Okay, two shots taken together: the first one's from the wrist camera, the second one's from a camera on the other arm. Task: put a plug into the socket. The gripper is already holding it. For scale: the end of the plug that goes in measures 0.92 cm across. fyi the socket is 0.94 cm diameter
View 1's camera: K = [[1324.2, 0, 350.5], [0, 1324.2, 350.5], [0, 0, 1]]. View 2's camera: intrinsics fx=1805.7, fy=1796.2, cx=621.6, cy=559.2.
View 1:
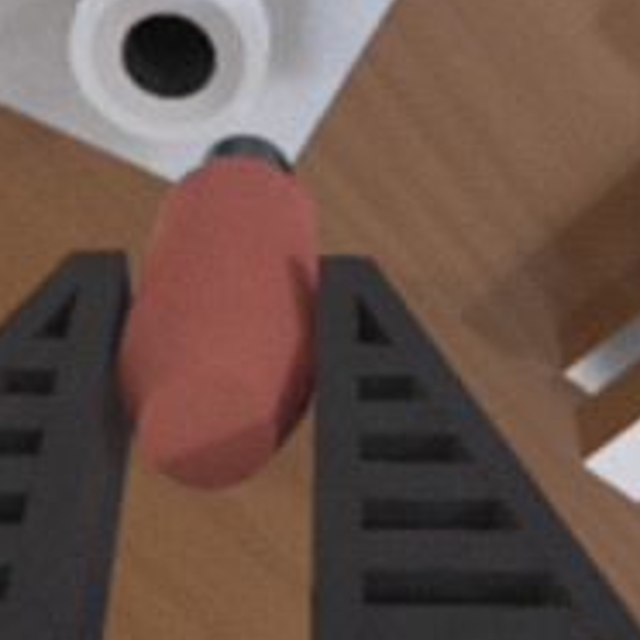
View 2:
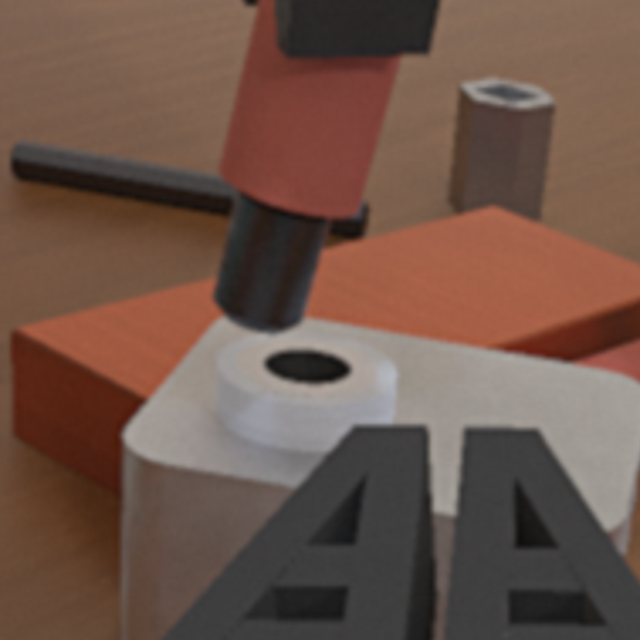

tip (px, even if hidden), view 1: x=246, y=174
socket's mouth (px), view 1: x=168, y=56
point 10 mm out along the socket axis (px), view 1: x=158, y=107
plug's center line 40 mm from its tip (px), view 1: x=215, y=380
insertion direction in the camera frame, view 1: [-0.01, -0.63, 0.77]
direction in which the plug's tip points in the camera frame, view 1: [-0.02, -0.47, 0.88]
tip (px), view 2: x=254, y=320
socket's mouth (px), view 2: x=307, y=366
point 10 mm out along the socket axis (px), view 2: x=313, y=279
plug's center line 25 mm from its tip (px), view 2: x=318, y=78
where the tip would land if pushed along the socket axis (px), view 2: x=250, y=400
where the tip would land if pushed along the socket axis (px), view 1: x=250, y=128
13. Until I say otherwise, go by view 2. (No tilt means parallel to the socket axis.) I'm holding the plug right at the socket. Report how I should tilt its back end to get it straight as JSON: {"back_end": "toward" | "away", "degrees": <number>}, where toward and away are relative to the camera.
{"back_end": "toward", "degrees": 3}
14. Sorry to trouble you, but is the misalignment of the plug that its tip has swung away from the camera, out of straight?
No
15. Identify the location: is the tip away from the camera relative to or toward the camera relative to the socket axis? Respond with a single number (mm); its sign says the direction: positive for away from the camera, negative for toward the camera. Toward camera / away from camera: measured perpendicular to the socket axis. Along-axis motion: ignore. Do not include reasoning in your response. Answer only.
-9.4
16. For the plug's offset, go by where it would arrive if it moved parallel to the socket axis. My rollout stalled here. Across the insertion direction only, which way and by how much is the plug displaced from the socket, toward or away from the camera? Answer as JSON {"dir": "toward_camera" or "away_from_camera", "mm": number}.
{"dir": "toward_camera", "mm": 9.4}
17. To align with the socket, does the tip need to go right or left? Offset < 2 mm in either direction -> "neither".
right
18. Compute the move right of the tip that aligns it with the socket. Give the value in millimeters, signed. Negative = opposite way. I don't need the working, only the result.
5.6
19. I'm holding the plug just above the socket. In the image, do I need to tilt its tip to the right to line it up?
Yes
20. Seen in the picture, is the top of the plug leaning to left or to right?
right
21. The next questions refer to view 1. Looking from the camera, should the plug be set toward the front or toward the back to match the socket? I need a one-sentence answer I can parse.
It should be set toward the front.
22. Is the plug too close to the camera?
No.
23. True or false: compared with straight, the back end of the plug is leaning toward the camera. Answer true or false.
true
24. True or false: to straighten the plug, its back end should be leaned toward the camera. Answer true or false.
false
